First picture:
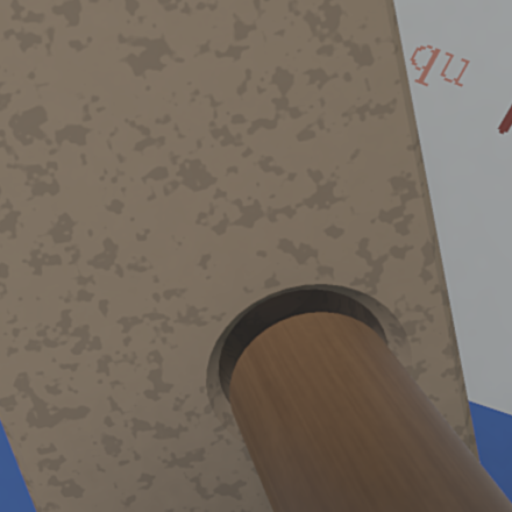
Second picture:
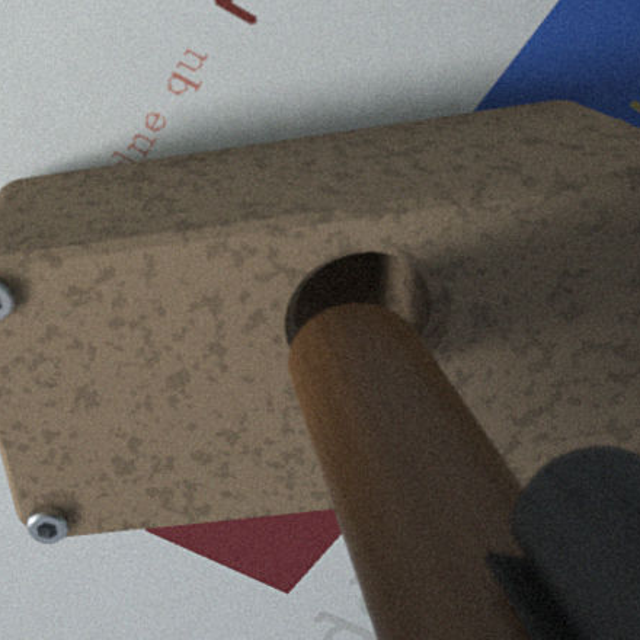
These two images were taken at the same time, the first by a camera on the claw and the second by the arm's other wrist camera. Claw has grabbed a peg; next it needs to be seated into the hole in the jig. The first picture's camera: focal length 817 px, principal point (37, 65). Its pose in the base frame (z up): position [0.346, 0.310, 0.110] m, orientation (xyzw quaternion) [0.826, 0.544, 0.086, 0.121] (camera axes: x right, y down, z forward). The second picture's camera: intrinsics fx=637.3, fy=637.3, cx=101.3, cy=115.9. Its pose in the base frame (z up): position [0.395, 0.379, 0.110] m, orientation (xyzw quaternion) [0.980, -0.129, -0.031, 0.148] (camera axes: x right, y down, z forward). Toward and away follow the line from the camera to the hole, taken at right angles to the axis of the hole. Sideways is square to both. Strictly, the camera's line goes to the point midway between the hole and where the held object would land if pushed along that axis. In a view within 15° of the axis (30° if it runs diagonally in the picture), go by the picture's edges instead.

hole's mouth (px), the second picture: (367, 319)
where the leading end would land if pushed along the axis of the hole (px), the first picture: (292, 346)
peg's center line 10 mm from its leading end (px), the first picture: (351, 453)
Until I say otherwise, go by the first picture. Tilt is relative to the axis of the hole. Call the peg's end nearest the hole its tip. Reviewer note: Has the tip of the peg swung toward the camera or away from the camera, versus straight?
The tip has swung 2° away from the camera.
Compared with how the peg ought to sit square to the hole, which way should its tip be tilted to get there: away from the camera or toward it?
Toward it
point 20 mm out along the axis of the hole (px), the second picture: (432, 424)
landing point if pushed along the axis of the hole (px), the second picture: (337, 329)
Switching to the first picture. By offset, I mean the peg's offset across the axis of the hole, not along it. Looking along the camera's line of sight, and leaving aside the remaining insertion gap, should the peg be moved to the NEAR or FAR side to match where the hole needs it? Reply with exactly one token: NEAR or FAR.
FAR
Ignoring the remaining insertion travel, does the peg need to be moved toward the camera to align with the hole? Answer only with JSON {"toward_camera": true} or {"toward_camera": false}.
{"toward_camera": false}
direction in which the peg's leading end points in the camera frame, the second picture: [0.07, -0.26, 0.96]
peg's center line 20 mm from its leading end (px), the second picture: (414, 481)
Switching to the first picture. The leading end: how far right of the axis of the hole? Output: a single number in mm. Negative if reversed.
-0.3
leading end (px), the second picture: (354, 361)
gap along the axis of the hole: 7.0 mm
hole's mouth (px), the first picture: (308, 374)
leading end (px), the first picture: (312, 387)
